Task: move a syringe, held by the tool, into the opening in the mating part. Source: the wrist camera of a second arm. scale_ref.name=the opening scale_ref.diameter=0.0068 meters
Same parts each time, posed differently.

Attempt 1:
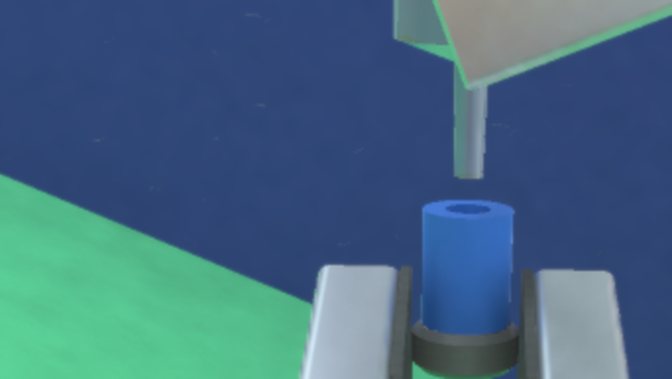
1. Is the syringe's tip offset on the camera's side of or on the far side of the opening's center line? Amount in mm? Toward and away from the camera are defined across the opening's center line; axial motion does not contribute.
0.0 mm
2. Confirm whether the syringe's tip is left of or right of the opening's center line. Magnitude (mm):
0.0 mm
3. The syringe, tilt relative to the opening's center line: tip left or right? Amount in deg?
0°
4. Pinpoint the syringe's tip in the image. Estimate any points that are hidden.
[468, 176]
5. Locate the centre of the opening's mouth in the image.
[468, 208]
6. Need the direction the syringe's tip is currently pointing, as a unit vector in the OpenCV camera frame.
[-0.02, 0.94, 0.35]

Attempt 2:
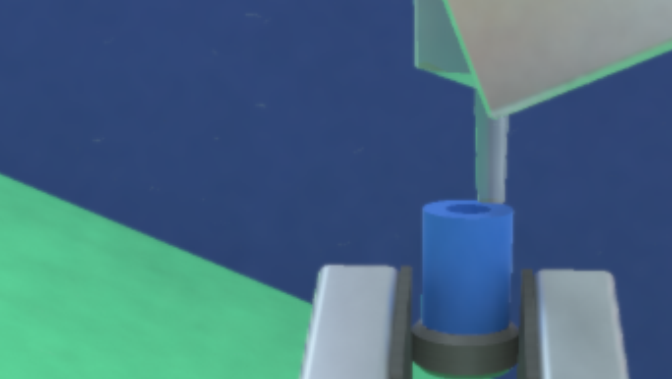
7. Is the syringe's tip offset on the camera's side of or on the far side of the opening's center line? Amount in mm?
Camera's side, 0.2 mm
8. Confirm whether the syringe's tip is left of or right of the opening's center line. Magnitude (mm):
Right, 3.3 mm
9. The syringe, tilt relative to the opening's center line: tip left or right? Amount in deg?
Right, 1°
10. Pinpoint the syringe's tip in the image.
[490, 200]
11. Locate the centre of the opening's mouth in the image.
[468, 208]
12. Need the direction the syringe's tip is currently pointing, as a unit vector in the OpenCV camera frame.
[0.00, 0.94, 0.35]

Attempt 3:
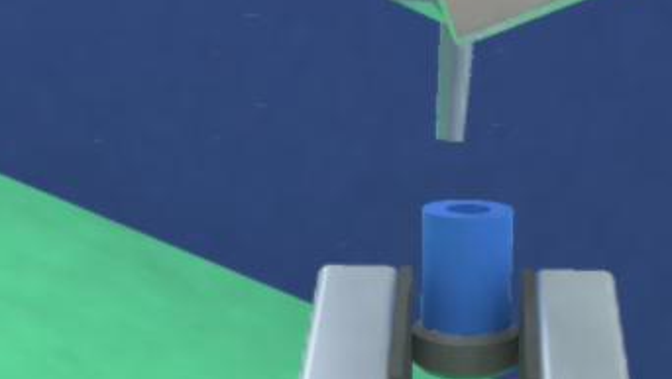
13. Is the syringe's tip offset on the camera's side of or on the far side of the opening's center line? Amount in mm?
Far side, 1.7 mm
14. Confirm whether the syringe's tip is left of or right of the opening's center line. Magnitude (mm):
Left, 2.9 mm
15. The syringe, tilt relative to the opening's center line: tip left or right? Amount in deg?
Left, 3°
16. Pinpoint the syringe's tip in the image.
[449, 138]
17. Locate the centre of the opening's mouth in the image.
[468, 208]
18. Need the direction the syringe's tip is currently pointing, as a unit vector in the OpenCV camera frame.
[-0.08, 0.94, 0.34]

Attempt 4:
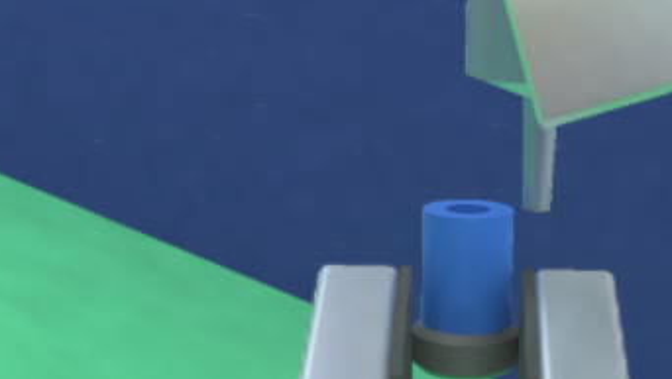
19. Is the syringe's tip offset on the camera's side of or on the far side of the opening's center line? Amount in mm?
Far side, 0.7 mm
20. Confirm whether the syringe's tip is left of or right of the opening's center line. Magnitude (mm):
Right, 9.9 mm
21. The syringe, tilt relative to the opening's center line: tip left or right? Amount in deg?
0°
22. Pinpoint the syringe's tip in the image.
[536, 208]
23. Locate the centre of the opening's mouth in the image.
[468, 208]
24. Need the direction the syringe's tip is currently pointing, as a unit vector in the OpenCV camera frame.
[-0.03, 0.93, 0.36]

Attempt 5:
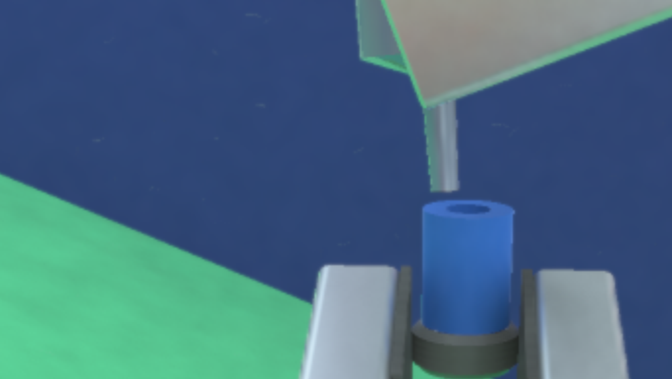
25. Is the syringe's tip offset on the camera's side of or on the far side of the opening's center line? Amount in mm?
Far side, 0.4 mm
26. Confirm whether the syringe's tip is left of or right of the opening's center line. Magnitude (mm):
Left, 3.4 mm
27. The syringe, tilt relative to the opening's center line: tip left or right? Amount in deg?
Right, 5°
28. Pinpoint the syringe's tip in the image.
[445, 190]
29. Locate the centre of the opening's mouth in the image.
[468, 208]
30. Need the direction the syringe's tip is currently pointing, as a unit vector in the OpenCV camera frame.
[0.06, 0.97, 0.22]

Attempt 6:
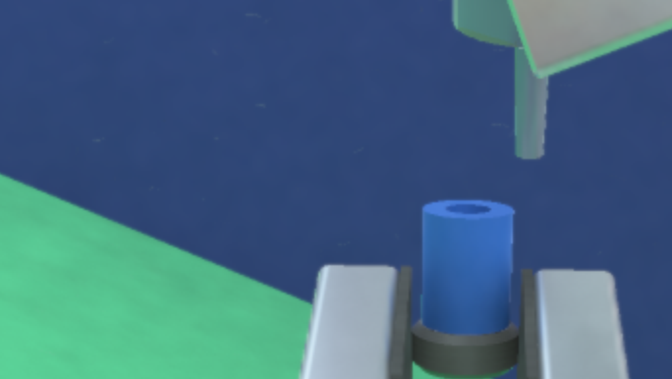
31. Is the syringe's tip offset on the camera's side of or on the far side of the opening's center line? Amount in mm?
Camera's side, 0.1 mm
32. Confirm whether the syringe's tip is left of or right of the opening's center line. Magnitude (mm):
Right, 8.6 mm
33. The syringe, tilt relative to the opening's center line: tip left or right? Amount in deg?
Right, 1°
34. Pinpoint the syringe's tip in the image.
[529, 153]
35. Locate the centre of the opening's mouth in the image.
[468, 208]
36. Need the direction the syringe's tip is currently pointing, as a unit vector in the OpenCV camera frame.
[0.00, 0.83, 0.56]

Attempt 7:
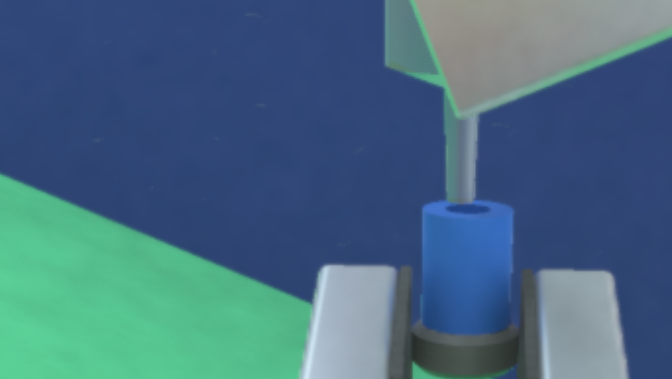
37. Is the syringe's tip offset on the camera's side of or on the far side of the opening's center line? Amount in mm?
Far side, 0.1 mm
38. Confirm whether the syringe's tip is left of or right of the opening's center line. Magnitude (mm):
Left, 1.2 mm
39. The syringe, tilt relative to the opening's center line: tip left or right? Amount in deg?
0°
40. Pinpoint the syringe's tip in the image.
[460, 200]
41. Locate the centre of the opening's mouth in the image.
[468, 208]
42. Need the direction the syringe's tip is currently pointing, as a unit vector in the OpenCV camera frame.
[-0.02, 0.93, 0.36]

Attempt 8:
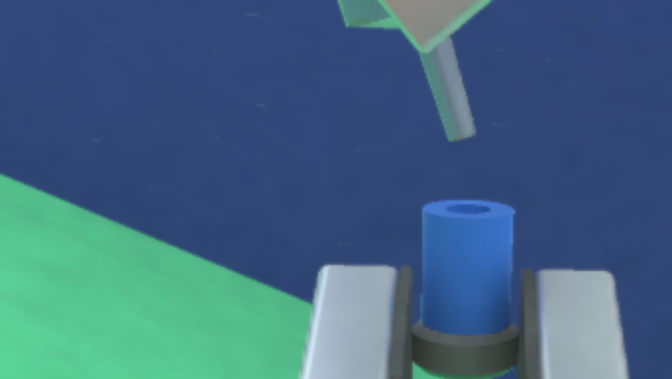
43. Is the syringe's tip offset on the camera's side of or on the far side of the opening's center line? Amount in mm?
Camera's side, 2.0 mm
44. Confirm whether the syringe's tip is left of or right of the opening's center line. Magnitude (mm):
Left, 1.0 mm
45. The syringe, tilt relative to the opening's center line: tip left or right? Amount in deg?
Right, 18°
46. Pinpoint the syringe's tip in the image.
[462, 136]
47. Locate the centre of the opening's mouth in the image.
[468, 208]
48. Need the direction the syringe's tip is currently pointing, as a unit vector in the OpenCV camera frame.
[0.29, 0.89, 0.36]
